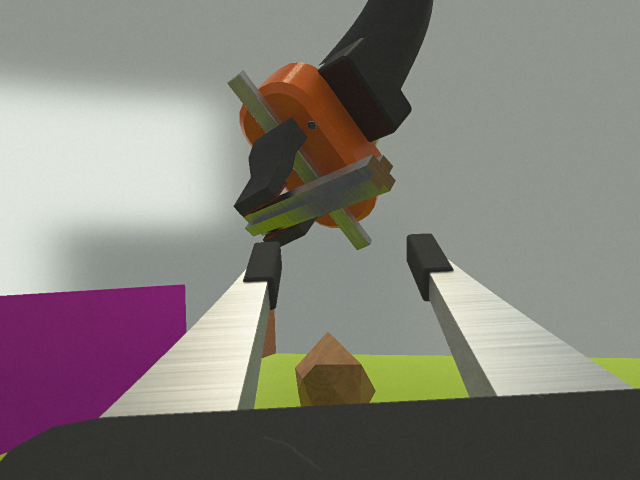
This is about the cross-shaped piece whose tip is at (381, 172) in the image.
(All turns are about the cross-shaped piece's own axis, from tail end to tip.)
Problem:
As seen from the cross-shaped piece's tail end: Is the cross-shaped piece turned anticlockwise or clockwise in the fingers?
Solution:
Clockwise
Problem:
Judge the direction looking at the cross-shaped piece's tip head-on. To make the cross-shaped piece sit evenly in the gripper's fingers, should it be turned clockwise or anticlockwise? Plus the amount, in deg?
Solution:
Clockwise, 6°
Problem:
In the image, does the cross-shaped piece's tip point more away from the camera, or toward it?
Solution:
Toward
